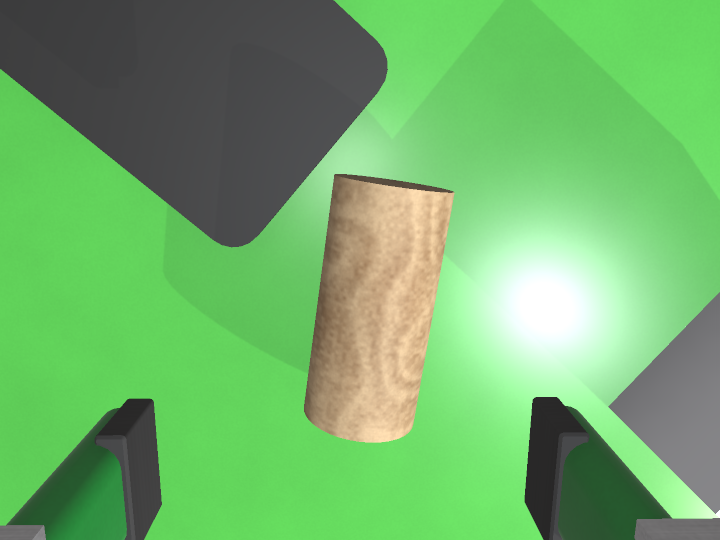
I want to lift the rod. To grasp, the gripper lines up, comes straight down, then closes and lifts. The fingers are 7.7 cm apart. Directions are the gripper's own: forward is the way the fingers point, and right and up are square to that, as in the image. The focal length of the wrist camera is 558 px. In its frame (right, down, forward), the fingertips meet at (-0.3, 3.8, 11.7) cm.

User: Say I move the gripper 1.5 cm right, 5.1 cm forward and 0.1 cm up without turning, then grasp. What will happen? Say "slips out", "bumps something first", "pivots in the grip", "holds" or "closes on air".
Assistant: holds
